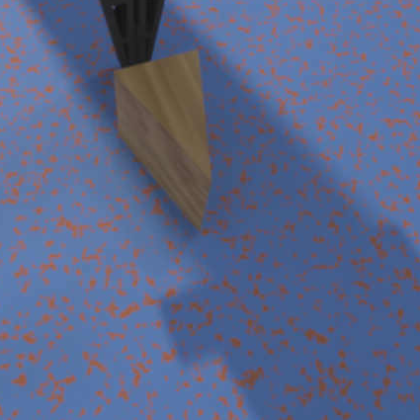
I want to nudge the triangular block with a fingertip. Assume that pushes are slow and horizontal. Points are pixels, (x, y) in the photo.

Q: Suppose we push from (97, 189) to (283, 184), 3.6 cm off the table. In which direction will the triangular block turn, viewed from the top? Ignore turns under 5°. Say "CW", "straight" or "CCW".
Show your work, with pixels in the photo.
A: In the photo, it goes mostly right.
The center of mass is at (170, 130). Projected to the push's height, it's at (172, 110).
The push's line passes below the center of mass.
Pushing right, below the center of mass, turns it counterclockwise.
Answer: CCW
